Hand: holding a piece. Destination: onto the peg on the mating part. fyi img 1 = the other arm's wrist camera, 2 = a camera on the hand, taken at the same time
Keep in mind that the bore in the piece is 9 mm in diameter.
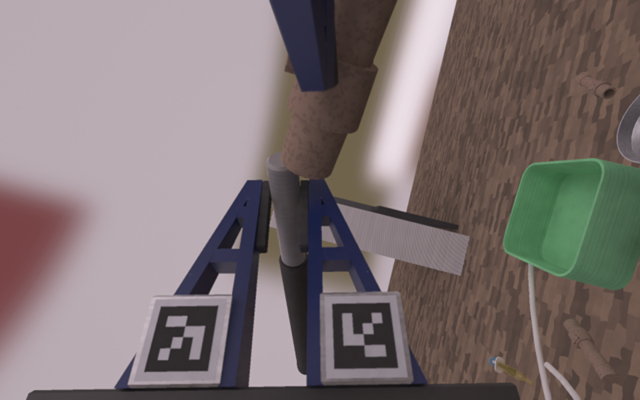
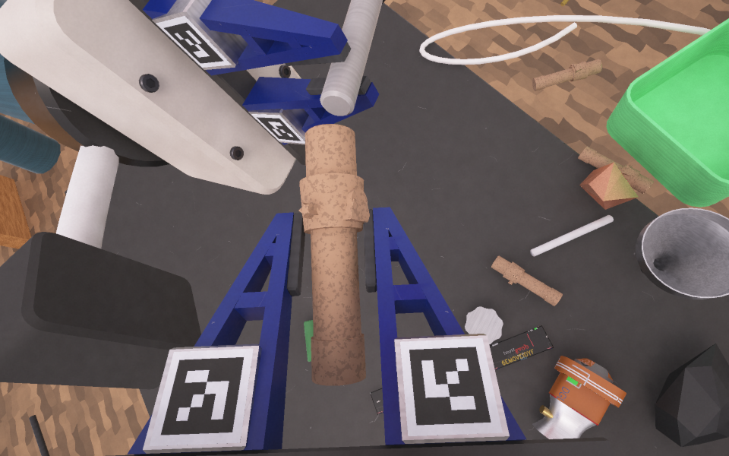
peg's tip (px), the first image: (281, 159)
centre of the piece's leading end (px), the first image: (306, 164)
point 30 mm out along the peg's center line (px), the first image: (266, 30)
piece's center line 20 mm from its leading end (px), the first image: (334, 82)
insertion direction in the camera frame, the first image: [0.02, 0.73, 0.68]
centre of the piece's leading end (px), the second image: (330, 134)
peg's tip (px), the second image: (336, 106)
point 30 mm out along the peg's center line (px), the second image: (303, 219)
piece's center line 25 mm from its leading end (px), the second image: (333, 229)
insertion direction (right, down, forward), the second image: [0.20, -0.91, 0.37]
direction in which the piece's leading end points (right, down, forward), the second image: [-0.05, -0.99, 0.14]
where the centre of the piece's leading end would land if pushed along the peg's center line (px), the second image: (332, 127)
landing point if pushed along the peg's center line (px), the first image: (306, 171)
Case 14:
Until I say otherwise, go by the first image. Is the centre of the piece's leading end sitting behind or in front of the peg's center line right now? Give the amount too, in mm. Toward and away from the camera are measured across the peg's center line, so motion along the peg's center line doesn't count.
6.1 mm in front
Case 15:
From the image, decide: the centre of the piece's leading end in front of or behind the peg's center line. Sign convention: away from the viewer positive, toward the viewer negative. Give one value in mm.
-6.1
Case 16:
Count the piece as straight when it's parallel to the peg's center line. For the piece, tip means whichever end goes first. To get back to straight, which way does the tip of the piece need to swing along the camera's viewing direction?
Away from the camera
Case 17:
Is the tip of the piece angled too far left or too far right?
Too far left
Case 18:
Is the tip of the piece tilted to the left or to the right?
The tip is tilted to the left.
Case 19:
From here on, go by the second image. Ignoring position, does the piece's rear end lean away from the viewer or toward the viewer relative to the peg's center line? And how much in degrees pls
10.3° away
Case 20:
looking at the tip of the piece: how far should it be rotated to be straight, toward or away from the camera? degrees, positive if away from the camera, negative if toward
+10.3°
